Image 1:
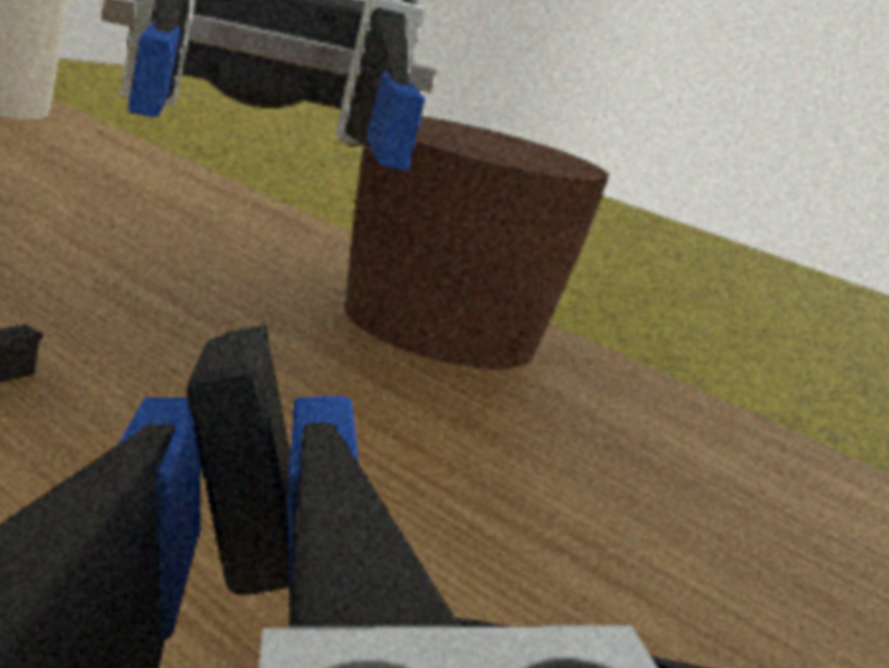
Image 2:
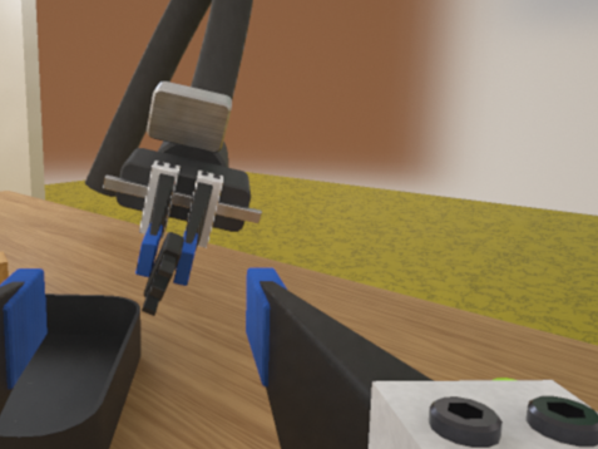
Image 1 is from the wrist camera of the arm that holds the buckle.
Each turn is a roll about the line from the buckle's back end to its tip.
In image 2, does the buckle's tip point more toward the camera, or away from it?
Toward

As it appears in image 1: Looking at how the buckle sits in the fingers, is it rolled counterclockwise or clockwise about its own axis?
Counterclockwise

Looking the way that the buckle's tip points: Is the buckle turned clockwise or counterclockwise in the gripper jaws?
Counterclockwise

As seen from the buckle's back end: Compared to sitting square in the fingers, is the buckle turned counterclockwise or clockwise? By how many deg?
Counterclockwise, 10 deg
